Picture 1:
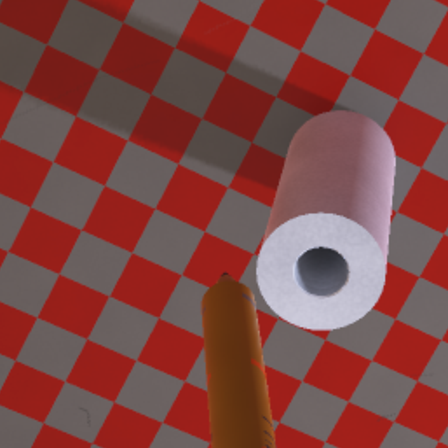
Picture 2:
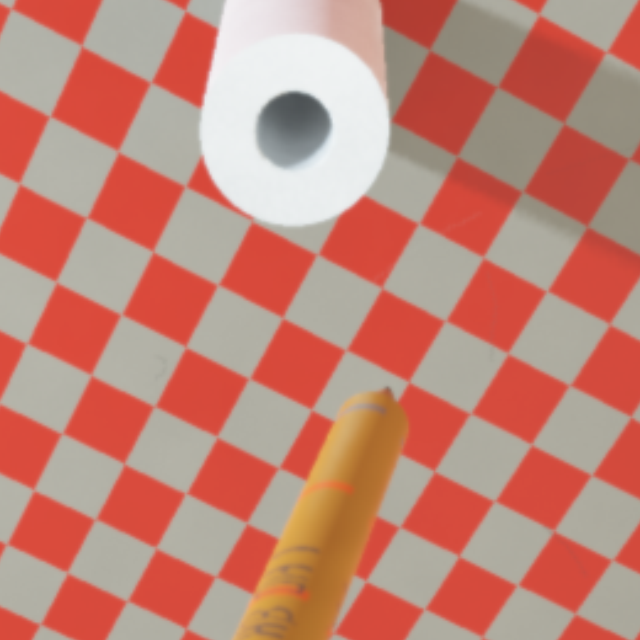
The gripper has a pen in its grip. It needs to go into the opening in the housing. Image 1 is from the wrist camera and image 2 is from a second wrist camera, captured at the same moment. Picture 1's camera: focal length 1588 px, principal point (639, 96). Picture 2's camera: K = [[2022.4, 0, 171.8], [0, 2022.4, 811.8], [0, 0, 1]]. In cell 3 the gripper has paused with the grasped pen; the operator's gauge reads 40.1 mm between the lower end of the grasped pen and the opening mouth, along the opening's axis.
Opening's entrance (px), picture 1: (321, 272)
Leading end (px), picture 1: (224, 274)
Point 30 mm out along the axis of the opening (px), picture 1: (307, 346)
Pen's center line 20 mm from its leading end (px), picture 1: (231, 332)
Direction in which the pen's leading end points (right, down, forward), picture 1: [-0.28, -0.32, 0.91]
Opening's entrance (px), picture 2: (294, 132)
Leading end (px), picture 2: (387, 390)
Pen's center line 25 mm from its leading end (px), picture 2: (350, 478)
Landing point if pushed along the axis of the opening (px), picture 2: (382, 270)
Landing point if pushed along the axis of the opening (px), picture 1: (254, 182)
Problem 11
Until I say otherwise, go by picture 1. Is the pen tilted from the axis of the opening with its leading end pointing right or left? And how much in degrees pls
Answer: 10° left
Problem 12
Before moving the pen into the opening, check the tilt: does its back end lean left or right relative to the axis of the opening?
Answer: Right
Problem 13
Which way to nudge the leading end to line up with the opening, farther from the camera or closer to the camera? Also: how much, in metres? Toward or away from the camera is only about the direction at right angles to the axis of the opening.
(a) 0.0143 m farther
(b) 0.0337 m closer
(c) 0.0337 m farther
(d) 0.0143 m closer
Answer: a
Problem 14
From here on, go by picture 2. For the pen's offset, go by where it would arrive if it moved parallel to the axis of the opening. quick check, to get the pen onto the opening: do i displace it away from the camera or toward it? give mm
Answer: toward the camera, 17.8 mm
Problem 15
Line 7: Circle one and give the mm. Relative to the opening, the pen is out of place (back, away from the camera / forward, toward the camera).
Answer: Back, away from the camera, 17.8 mm
